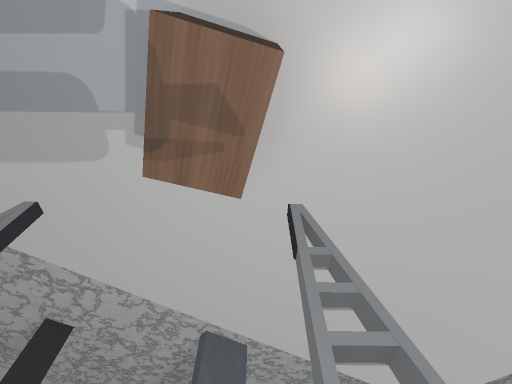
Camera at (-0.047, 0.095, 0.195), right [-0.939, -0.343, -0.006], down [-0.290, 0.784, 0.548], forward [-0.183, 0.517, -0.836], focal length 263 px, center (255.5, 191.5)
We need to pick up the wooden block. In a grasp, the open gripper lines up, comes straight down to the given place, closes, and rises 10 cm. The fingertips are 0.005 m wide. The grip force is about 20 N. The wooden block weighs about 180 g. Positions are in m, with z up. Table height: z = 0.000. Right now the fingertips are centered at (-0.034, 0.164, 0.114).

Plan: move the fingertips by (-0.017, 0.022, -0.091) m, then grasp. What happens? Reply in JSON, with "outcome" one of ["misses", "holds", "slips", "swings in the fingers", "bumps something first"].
{"outcome": "slips"}
